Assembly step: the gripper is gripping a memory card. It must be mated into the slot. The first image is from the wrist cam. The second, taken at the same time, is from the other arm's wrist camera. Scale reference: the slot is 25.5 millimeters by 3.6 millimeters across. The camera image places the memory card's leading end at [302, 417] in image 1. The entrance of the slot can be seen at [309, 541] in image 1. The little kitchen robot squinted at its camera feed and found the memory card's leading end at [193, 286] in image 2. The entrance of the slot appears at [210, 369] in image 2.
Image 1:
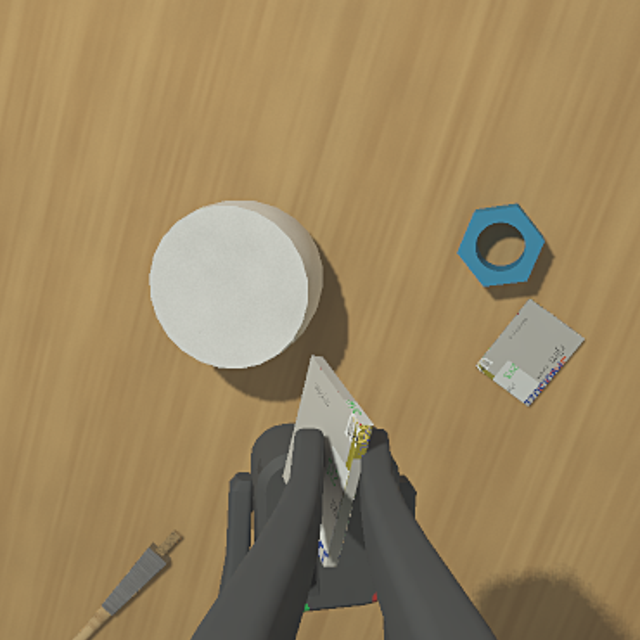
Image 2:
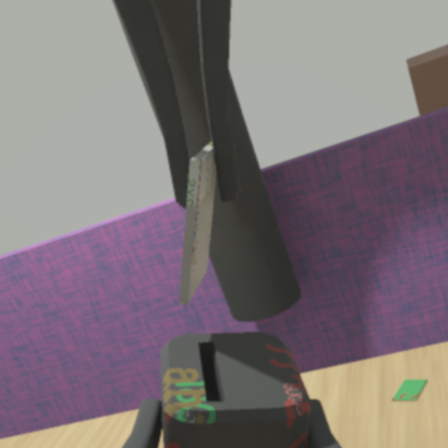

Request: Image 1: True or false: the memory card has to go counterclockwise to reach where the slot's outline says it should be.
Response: True.
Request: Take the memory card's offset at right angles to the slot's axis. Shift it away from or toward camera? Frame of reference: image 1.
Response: Away
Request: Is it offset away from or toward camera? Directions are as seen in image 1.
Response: Toward
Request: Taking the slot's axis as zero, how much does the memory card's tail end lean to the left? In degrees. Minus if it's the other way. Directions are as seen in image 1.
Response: -5
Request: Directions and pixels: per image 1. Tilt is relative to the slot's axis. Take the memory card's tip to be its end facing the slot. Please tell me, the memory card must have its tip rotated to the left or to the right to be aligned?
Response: To the right.
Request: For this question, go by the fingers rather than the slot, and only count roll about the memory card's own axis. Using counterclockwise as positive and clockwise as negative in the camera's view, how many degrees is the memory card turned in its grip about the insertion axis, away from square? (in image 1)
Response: -14°
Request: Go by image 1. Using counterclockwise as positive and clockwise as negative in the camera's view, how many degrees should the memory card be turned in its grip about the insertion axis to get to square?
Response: +14°
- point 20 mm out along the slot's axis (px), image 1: [325, 598]
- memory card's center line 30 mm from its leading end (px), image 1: [345, 491]
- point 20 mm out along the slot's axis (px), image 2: [210, 277]
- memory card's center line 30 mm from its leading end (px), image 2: [204, 159]
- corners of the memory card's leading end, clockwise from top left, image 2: [198, 269], [206, 270], [187, 305], [178, 303]
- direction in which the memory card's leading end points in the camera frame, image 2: [-0.10, 0.90, 0.43]
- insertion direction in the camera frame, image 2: [-0.02, 0.90, 0.43]
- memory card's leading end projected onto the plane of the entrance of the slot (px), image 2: [193, 311]
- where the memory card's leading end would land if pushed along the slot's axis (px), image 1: [297, 403]
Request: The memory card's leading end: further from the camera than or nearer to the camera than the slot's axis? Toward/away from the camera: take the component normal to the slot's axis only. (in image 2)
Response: further
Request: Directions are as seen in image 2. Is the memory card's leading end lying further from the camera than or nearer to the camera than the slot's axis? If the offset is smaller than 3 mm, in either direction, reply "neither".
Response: further
